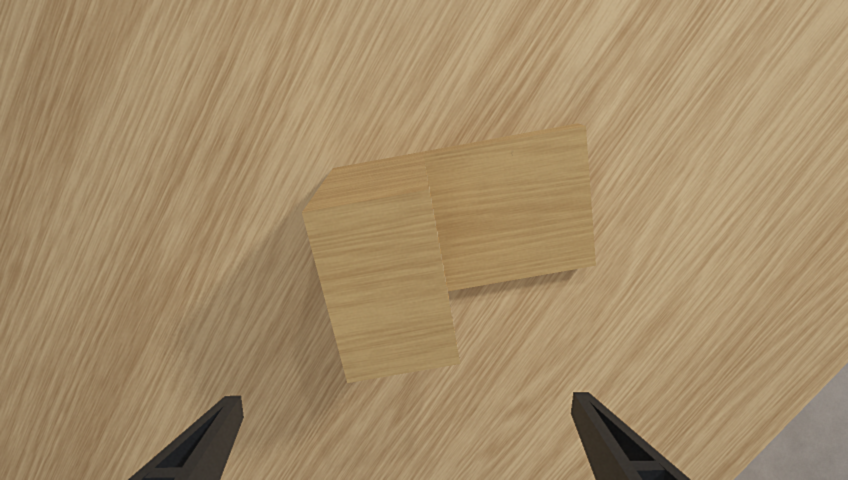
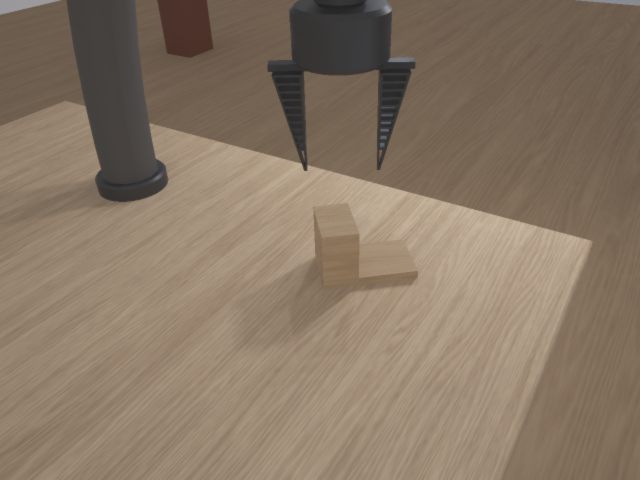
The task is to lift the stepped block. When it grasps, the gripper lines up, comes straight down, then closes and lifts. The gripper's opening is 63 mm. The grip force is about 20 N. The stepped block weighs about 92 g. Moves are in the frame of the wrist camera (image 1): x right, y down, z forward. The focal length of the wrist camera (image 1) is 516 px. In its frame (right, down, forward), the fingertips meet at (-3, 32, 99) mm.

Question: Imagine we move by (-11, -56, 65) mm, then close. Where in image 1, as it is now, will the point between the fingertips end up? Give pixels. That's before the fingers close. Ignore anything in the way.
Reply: (379, 163)

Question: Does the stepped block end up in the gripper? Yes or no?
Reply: No
